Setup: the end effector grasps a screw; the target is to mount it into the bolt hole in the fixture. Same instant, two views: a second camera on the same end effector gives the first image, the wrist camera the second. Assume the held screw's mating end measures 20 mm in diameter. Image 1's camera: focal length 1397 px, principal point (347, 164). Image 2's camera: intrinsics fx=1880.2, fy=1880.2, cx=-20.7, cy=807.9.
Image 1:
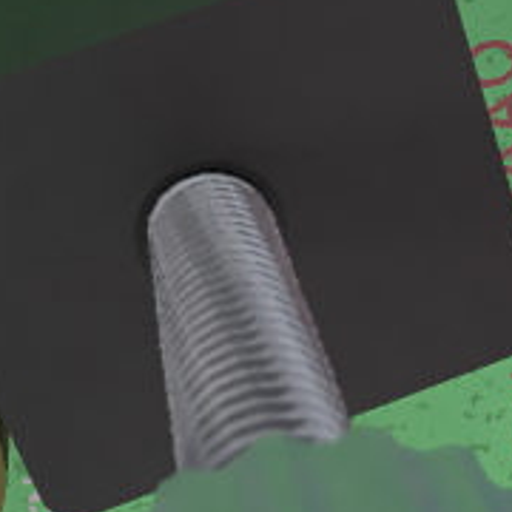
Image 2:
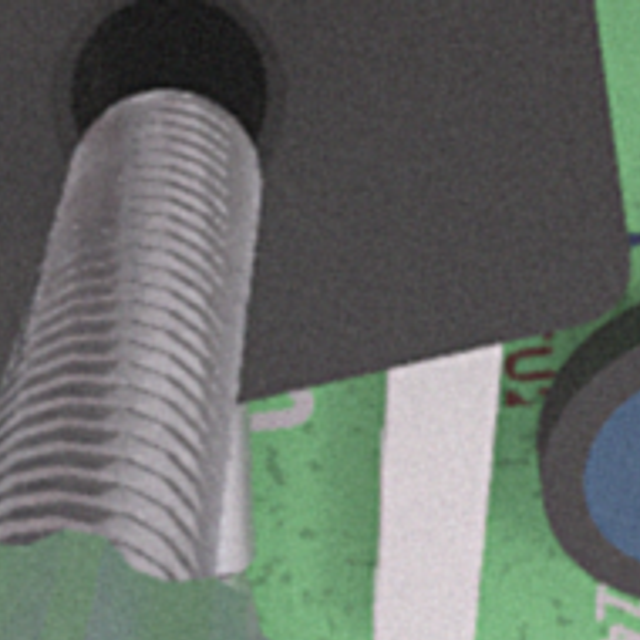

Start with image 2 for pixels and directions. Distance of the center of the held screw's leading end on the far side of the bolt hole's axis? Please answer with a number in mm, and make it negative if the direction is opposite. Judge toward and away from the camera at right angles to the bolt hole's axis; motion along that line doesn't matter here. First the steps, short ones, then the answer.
Image 2: tip at (166, 182), bolt hole at (166, 104)
Image 1: tip at (210, 231), bolt hole at (211, 233)
Let g be the gap along the axis, d the offset away from image 2's camera, and s the offset to the right in image 2
s ≈ 1.7 mm
In image 2 it looks 7.3 mm out along the axis: 0.35 g + 0.94 d - 0.01 s = 7.3
In image 1 it looks -0.4 mm out along the axis: 0.38 g - 0.86 d - 0.35 s = -0.4
Solving: g = 9.8 mm, d = 4.1 mm
So: 4.1
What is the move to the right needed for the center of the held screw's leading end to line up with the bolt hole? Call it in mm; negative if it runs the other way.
-1.7
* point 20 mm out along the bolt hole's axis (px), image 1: (224, 282)
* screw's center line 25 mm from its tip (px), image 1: (227, 296)
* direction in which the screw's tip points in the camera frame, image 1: [-0.18, -0.32, 0.93]
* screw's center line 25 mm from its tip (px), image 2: (142, 289)
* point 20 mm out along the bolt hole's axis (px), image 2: (148, 179)
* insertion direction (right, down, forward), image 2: [0.16, -0.64, 0.75]
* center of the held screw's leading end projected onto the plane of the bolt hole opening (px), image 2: (174, 145)
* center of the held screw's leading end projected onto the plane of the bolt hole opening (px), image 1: (205, 208)
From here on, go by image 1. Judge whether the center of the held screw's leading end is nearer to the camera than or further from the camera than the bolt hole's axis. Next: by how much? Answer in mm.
nearer, 4.5 mm
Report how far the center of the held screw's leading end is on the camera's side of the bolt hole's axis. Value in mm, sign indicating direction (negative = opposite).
4.5
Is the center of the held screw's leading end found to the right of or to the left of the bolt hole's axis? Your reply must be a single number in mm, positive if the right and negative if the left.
-0.1
